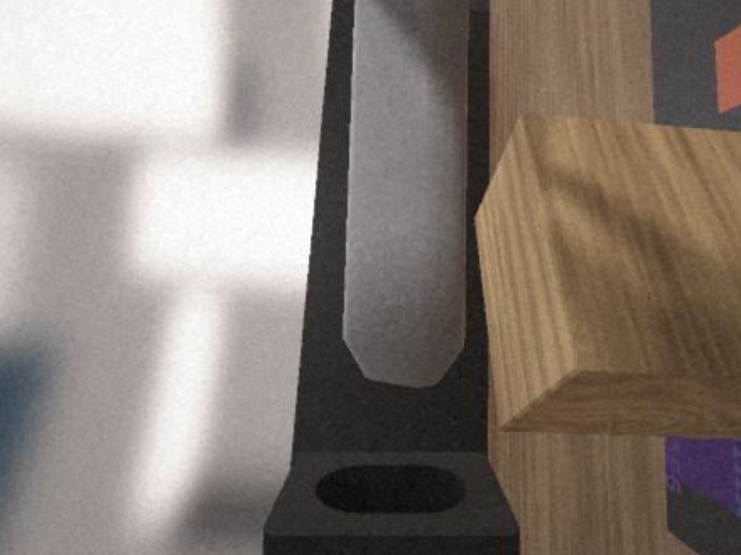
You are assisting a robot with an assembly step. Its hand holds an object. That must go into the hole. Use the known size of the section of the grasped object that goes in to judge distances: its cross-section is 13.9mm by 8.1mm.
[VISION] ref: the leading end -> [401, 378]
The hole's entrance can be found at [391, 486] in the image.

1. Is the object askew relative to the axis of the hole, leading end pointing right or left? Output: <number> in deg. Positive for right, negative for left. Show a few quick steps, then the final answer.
Leading end at [401, 378]
30 mm back along its center line: [407, 110]
If it were straight, that would be at [400, 110]
The difference has a component of 6.8 px right
At about 8.67 px/mm, that's 6.8 / 8.67 = 0.8 mm
Its back end leans asin(0.8 / 30) = 2° that way, so its leading end points left
So: -2

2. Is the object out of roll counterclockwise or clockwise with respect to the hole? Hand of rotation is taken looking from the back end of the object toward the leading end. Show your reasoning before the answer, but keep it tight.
Across its leading end, its midline runs from [368, 372] to [436, 384]
Matched to the hole, that would run from [363, 377] to [438, 379]
So it's rolled about 28° clockwise
So: clockwise

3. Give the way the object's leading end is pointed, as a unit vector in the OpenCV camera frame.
[-0.03, 0.99, -0.10]

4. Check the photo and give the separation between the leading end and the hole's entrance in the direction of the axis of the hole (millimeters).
11.9

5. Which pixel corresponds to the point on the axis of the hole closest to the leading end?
[391, 375]
